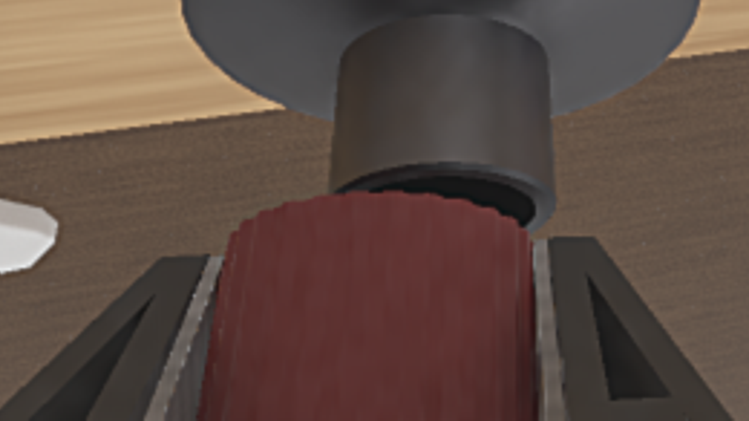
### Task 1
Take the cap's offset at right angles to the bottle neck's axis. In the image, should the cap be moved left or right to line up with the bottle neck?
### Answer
Right
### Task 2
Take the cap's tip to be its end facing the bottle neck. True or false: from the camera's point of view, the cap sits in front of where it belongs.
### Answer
False
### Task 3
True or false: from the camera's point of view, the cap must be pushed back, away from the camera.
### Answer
False
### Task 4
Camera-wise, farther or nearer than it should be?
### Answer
Farther
